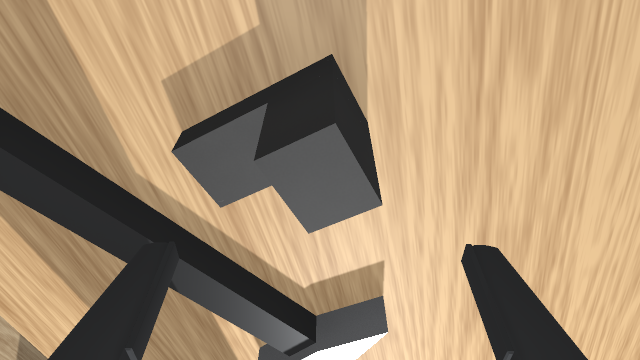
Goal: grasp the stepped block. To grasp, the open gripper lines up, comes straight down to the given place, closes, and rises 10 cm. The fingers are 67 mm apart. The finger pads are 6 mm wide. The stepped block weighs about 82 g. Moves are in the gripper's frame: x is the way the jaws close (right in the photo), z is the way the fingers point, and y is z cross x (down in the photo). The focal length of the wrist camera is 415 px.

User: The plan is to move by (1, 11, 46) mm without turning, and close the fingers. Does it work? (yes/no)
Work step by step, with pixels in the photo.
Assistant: Open fingertips: (223, 174) and (421, 175)
Their height above the table: 54 mm
Way in: clear.
The fingers overlap it by 5 mm from their tips.
Width at the pads: 35 mm
Once gripped, the pads press on it about 25° from head-on.
Weight: about 82 g
Center of mass: (292, 142), 14 mm horizontally from the middle of where it's gripped
The pads can hold that.
Answer: yes

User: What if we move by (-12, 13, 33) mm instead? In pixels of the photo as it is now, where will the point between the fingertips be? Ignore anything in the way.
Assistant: (282, 205)

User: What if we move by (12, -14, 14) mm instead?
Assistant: (372, 169)

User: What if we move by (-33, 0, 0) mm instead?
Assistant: (180, 249)

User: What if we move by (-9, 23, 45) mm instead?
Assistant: (295, 203)
